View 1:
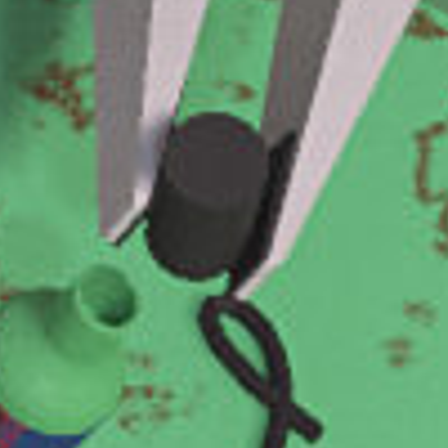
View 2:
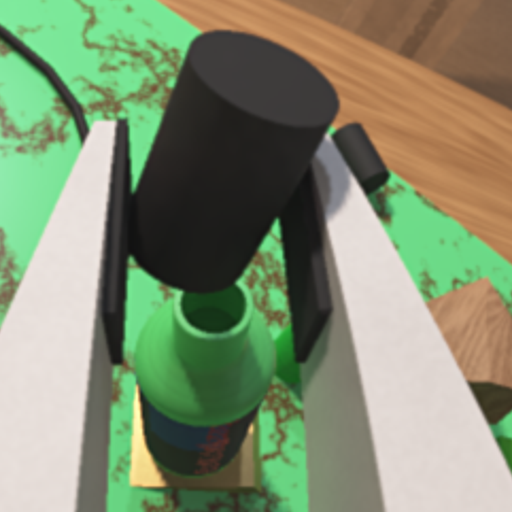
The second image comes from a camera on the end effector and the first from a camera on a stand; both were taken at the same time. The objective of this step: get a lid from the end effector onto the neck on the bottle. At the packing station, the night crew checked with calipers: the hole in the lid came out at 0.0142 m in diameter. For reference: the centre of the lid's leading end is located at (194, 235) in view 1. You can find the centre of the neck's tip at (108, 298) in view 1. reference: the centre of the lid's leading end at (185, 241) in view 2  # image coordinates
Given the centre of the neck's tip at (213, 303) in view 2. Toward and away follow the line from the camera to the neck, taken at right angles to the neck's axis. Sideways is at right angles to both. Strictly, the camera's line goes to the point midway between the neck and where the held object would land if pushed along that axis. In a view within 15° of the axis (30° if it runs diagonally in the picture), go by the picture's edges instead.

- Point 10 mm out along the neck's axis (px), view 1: (133, 270)
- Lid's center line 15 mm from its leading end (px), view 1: (206, 194)
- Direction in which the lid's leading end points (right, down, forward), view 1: [-0.04, 0.27, 0.96]
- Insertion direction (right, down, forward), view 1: [-0.36, 0.32, 0.88]
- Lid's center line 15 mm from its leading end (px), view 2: (226, 157)
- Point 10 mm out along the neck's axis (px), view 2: (217, 273)
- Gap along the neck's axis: 22 mm
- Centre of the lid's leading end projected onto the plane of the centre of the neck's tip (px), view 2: (181, 316)
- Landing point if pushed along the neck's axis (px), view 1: (137, 299)
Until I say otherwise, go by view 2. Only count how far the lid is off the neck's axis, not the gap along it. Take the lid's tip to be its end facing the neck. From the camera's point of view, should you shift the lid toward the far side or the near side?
The far side
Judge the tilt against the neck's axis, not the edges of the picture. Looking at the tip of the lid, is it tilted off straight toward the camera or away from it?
Toward
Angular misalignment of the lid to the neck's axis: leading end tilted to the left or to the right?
Left
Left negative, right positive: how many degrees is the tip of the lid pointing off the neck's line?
-16°
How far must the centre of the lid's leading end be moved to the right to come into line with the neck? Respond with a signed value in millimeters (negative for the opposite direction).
5
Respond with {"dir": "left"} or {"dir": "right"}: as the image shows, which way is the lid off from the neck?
{"dir": "left"}
